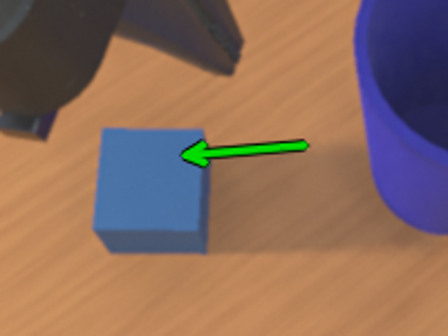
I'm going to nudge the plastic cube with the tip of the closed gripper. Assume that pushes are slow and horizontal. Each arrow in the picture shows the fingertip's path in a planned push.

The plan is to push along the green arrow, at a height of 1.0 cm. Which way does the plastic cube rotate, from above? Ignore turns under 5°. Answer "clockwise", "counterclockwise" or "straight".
counterclockwise

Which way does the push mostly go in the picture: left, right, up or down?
left
